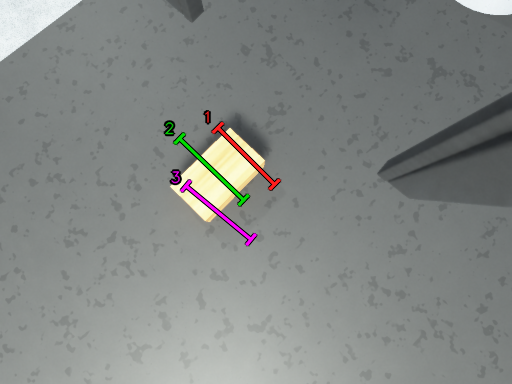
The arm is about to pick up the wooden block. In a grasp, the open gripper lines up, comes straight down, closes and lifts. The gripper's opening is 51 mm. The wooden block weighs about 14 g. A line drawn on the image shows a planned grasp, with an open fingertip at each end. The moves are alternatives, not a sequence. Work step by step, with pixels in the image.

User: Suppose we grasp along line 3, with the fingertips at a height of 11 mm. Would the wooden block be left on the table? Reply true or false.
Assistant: Open fingertips: (185, 185) and (251, 239)
Way in: a finger hits the wooden block at (179, 184).
Answer: true

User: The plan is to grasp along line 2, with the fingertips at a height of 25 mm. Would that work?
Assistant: Open fingertips: (179, 138) and (243, 200)
Way in: clear.
Between the pads: nothing. They close 9 mm short of it.
Answer: No
